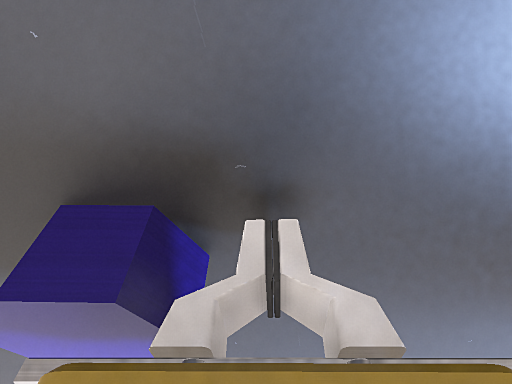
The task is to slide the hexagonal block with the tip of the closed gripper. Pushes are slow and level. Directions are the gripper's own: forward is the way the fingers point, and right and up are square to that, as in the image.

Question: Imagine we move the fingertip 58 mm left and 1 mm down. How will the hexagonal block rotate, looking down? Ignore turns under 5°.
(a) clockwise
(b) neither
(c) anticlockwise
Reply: c
